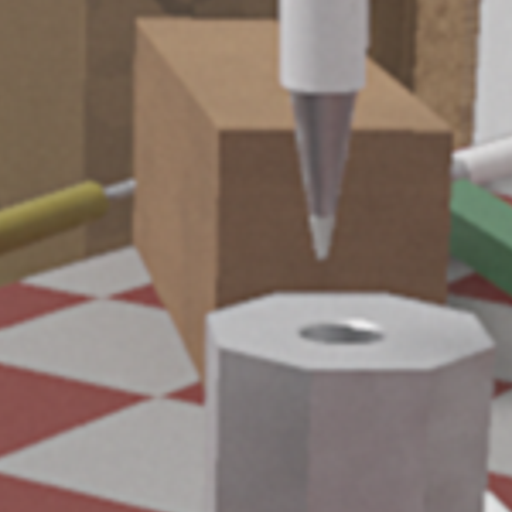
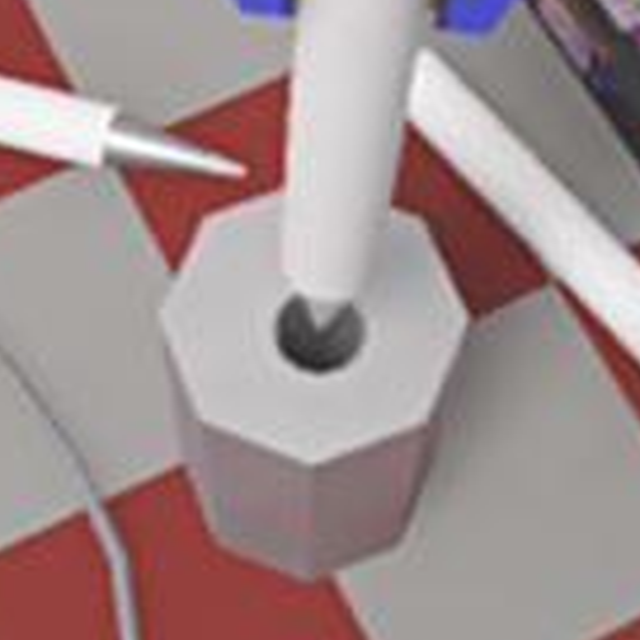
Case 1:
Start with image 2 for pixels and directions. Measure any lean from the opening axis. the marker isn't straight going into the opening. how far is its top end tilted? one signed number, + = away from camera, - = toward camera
-2°
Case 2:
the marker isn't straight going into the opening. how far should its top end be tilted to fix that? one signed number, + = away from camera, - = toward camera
+2°
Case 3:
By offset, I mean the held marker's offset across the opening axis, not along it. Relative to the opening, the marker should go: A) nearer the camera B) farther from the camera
B
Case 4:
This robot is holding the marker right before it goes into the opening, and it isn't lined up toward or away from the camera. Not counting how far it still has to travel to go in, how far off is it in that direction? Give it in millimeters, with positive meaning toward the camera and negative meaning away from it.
+3.6 mm
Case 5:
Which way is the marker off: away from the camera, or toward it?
toward
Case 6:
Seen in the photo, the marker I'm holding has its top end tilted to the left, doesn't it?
No
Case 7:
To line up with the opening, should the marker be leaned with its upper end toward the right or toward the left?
Its upper end should be leaned toward the left.
